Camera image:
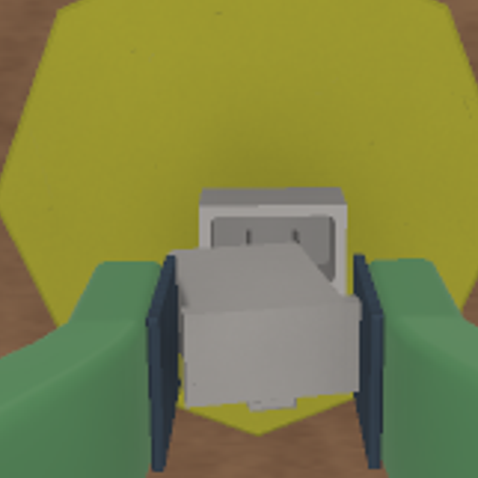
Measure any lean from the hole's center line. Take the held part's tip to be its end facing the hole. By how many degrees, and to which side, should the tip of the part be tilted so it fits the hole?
11° to the right

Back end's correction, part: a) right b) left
b

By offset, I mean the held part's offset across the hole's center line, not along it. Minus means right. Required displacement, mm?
-5 mm

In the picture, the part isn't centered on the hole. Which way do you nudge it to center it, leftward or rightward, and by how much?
Rightward, 5 mm
